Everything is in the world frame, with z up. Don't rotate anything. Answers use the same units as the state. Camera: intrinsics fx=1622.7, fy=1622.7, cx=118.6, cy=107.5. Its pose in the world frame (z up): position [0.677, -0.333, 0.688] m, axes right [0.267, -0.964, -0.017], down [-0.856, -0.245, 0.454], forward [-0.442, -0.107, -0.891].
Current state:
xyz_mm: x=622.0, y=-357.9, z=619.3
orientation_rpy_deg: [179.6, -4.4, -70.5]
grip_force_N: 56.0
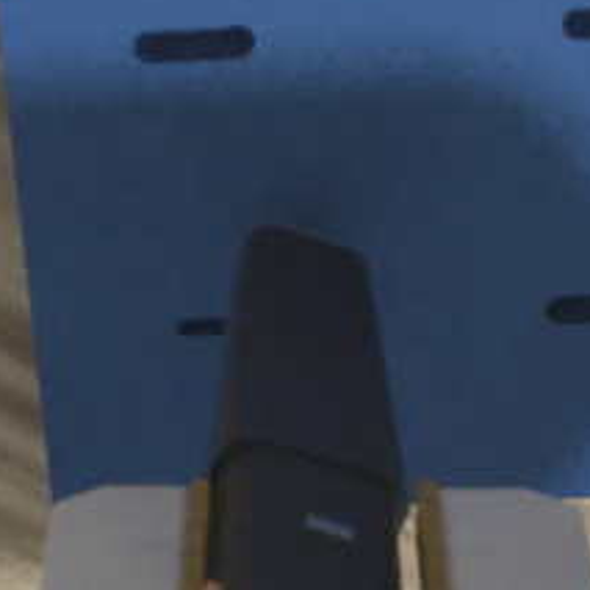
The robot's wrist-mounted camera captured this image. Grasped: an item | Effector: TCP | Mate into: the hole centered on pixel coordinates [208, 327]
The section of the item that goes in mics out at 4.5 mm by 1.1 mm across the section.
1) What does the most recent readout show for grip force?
56.0 N
